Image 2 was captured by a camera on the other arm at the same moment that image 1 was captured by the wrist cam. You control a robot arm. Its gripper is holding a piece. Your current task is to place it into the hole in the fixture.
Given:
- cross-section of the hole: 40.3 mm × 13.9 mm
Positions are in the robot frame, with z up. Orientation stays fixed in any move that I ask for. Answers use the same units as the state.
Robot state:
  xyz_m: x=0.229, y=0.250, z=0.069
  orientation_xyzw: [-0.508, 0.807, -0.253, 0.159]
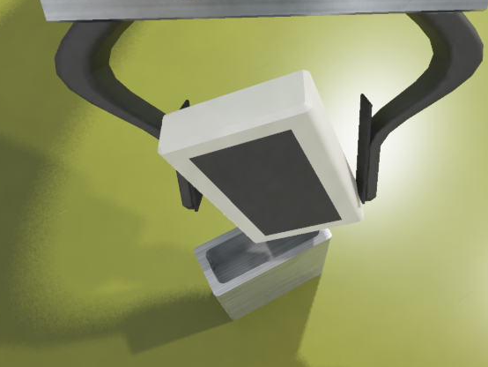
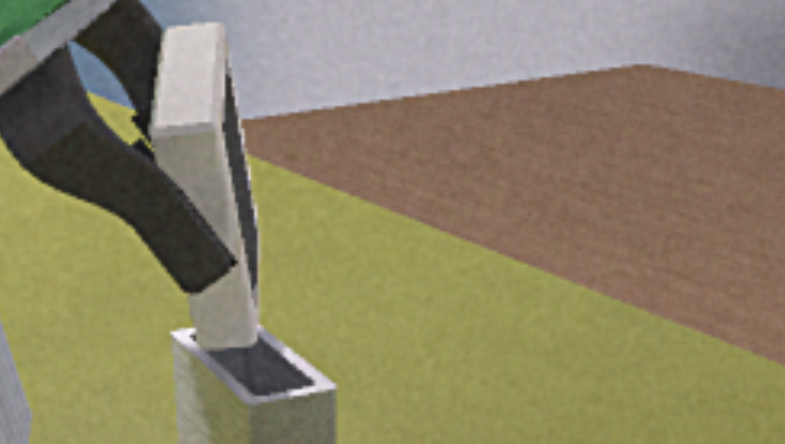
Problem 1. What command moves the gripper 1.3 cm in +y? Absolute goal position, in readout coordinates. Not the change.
x=0.229, y=0.263, z=0.069
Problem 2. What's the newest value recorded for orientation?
[-0.508, 0.807, -0.253, 0.159]
